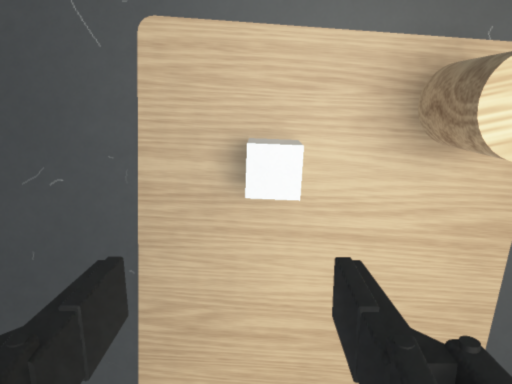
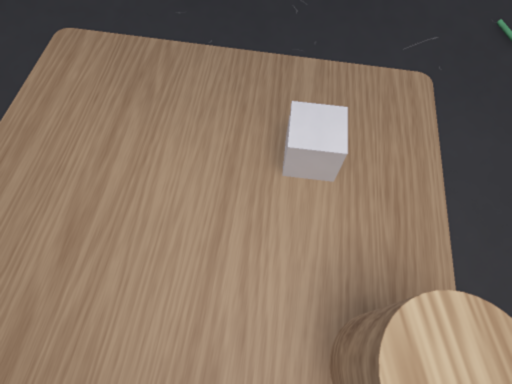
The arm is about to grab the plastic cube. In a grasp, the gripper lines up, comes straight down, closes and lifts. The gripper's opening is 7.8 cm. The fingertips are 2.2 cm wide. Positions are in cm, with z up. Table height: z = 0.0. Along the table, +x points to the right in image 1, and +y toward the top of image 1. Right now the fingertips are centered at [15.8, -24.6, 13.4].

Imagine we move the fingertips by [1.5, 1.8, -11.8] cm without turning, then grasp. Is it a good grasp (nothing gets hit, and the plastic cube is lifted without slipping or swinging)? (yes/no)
yes

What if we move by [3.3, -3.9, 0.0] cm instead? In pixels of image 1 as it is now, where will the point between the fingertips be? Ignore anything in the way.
[314, 376]

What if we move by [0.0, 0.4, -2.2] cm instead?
[233, 253]

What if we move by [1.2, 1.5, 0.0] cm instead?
[260, 249]

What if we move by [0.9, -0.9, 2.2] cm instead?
[252, 345]

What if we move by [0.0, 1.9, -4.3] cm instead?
[236, 208]

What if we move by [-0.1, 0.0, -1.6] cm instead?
[230, 268]

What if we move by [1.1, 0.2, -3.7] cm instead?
[258, 244]
